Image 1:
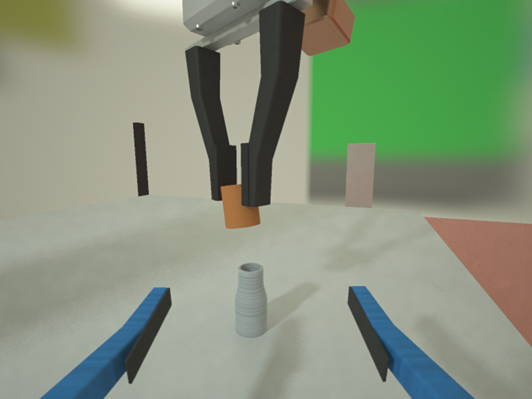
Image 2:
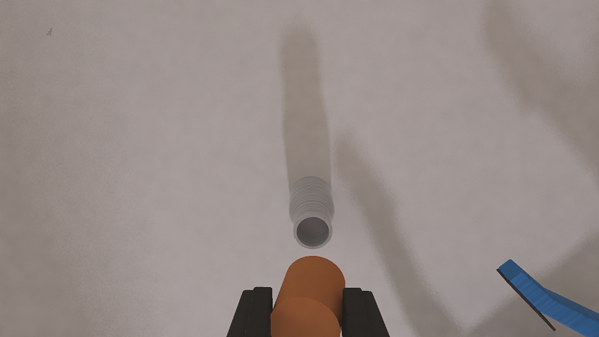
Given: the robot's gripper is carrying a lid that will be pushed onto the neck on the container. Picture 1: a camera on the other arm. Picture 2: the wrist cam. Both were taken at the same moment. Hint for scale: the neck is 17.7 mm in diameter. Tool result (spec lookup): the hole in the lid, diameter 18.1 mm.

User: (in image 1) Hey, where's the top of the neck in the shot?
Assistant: (250, 267)
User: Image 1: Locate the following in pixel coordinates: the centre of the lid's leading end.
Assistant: (243, 225)
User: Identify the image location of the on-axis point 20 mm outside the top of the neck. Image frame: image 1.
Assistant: (250, 239)
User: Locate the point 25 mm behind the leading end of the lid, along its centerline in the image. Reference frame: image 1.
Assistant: (238, 187)
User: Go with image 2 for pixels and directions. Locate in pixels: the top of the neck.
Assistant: (312, 232)
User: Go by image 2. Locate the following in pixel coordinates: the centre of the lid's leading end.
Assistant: (315, 282)
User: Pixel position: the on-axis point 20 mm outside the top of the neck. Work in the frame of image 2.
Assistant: (314, 253)
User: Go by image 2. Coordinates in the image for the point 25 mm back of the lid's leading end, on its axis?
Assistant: (304, 325)
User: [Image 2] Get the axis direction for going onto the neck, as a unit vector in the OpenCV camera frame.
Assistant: [0.01, -0.29, 0.96]
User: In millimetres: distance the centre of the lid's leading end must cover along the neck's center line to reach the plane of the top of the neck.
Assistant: 30.7 mm
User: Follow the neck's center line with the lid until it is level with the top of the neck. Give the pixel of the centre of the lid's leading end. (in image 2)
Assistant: (313, 244)
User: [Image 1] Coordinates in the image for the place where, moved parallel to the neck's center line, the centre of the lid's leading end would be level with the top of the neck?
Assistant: (243, 270)
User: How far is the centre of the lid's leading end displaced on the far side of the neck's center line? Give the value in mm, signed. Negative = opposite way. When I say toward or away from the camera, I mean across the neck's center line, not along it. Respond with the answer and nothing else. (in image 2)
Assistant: +6.2
